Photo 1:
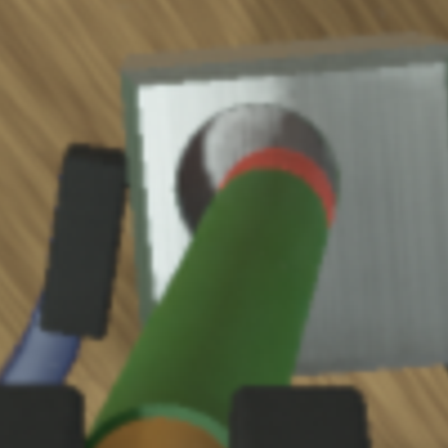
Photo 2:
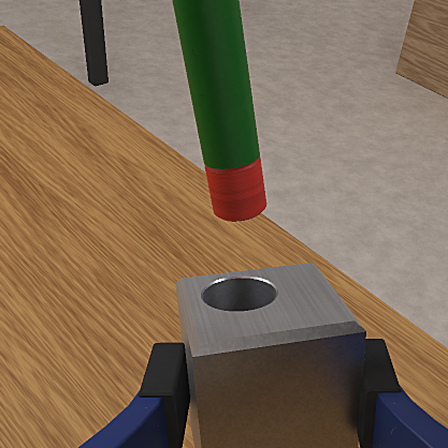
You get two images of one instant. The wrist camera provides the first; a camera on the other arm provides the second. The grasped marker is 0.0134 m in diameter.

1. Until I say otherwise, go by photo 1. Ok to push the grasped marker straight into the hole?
No. Tilt the grasped marker's tail end 7° right and 5° up in the image, pivoting on its leading end. Then push it straight in.
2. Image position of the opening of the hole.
[257, 186]
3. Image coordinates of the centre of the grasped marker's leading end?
[276, 204]
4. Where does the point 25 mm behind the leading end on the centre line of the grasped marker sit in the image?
[259, 248]
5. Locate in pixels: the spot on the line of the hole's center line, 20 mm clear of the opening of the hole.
[264, 202]
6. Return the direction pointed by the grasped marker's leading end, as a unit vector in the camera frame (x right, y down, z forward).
[0.11, -0.17, 0.98]
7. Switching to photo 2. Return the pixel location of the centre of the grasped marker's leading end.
[240, 211]
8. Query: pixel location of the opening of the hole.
[239, 292]
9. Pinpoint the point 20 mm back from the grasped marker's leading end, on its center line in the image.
[227, 132]
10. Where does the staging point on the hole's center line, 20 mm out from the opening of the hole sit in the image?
[236, 222]
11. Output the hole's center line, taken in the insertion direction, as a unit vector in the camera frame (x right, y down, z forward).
[0.02, 0.88, 0.48]
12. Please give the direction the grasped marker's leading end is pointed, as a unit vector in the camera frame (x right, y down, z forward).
[0.12, 0.81, 0.57]
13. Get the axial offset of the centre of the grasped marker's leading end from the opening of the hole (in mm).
22.8
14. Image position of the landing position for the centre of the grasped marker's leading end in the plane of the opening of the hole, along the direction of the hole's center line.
[244, 292]
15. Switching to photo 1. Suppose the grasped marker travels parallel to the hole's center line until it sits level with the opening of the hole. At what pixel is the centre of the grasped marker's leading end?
[267, 186]
